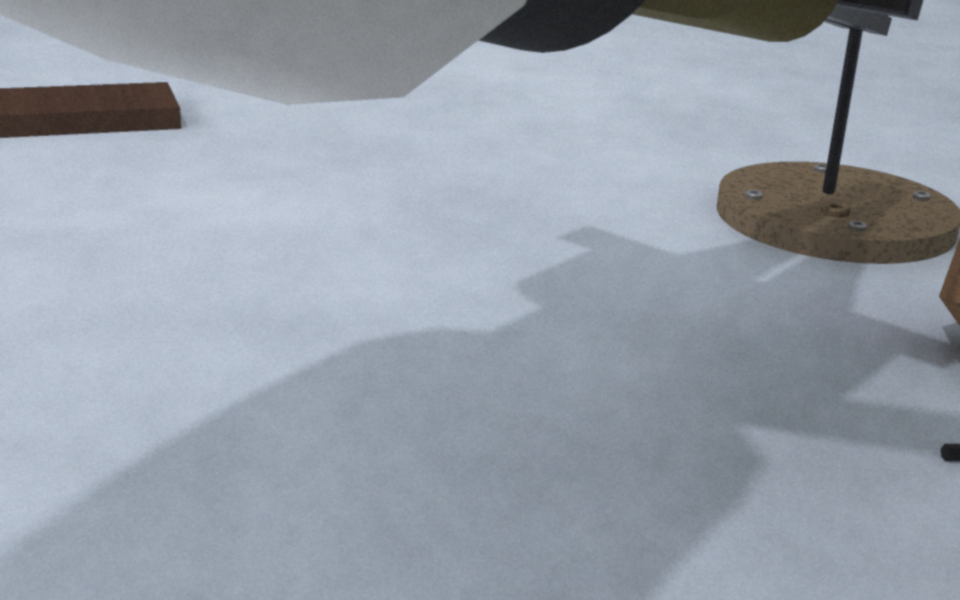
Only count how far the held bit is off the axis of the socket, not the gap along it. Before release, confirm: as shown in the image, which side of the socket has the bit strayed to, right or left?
Left
